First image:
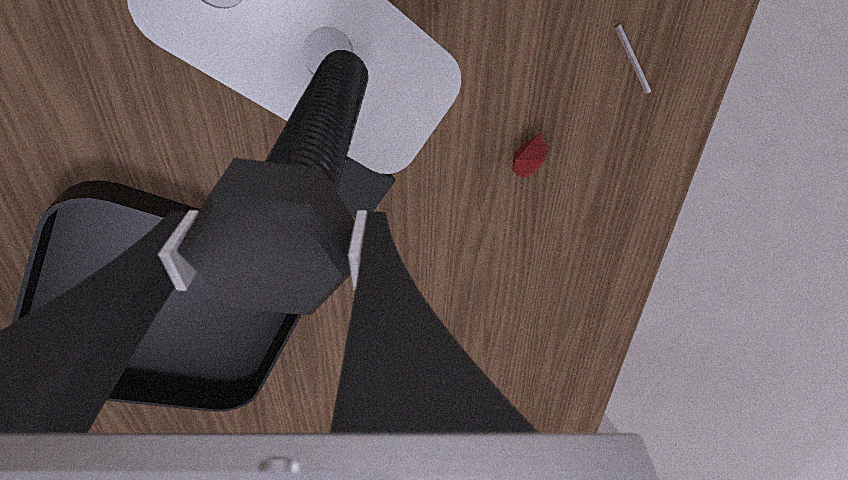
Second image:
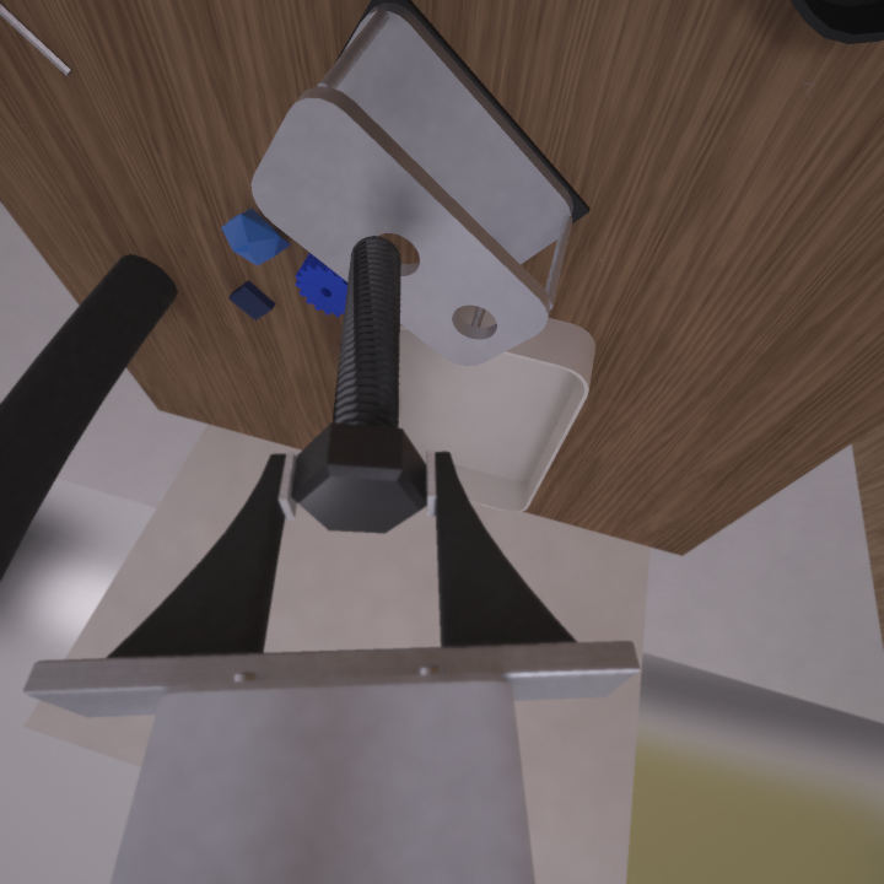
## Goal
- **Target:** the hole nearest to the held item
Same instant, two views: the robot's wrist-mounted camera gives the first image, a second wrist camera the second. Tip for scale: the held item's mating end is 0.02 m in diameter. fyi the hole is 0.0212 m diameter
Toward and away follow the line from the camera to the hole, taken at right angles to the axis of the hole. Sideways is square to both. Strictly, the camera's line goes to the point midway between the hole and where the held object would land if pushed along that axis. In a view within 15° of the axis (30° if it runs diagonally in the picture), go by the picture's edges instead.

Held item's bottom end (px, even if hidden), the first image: (344, 74)
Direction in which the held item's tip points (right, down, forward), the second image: [-0.04, -0.79, 0.61]

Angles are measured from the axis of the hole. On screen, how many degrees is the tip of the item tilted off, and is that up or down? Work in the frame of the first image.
8°, up

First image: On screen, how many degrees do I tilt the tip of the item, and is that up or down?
8°, down
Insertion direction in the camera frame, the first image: [-0.30, -0.51, 0.81]
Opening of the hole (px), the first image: (328, 54)
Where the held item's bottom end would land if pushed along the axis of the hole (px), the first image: (340, 69)
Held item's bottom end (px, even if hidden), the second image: (376, 257)
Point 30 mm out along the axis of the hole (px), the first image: (339, 68)
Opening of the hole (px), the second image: (395, 255)

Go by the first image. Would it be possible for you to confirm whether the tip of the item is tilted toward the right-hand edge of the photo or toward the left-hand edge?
It is tilted toward the right-hand edge.

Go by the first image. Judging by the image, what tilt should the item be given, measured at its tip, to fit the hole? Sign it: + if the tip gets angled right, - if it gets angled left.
-17°
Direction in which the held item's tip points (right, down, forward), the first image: [0.00, -0.64, 0.77]

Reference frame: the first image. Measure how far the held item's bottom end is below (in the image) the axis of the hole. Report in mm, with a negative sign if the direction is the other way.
6.0

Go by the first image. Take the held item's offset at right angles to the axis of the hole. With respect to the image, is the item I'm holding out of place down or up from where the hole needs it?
down
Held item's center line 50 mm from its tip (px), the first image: (322, 128)

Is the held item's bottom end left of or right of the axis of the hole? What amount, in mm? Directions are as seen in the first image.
Right, 4.4 mm

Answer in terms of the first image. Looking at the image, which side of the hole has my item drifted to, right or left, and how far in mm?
Right, 4.4 mm
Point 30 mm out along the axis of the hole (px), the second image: (371, 305)
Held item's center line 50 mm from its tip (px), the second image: (370, 342)
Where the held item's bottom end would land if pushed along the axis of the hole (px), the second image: (384, 241)

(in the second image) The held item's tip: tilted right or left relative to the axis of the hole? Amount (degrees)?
Left, 13°
